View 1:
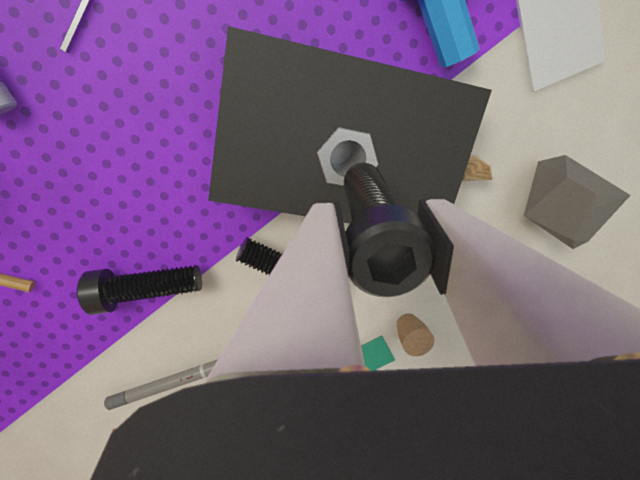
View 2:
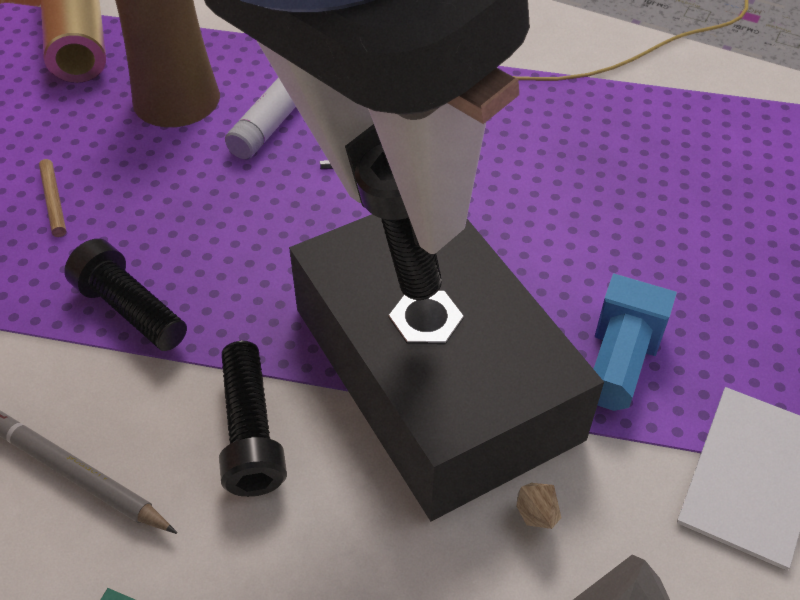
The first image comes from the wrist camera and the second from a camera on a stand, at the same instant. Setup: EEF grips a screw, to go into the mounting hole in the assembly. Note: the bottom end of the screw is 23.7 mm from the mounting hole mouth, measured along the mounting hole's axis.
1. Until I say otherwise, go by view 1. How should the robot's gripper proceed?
Swing the screw's rear end 5° right and 9° toward the top of the picture, pivoting on its tip. Move the screw 1.5 mm left and 4.6 mm toward the top of the picture. Then push it straight in.
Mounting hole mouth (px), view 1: x=348, y=159
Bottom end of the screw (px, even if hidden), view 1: x=362, y=180
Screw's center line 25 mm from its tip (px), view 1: x=371, y=206
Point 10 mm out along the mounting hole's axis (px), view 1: x=352, y=162
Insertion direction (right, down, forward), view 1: [-0.12, -0.36, 0.93]
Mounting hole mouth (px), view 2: x=426, y=315
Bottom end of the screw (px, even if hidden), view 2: x=421, y=284
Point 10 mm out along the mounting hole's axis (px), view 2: x=426, y=298
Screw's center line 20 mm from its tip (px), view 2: x=412, y=249
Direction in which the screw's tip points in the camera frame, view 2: [0.17, 0.59, 0.79]
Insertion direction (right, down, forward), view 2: [0.00, 0.63, 0.78]
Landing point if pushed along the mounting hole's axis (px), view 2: x=419, y=323
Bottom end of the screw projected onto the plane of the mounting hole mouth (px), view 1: x=351, y=169
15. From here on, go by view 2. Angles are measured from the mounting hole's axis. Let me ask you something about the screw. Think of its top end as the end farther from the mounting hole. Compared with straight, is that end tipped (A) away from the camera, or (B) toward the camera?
B
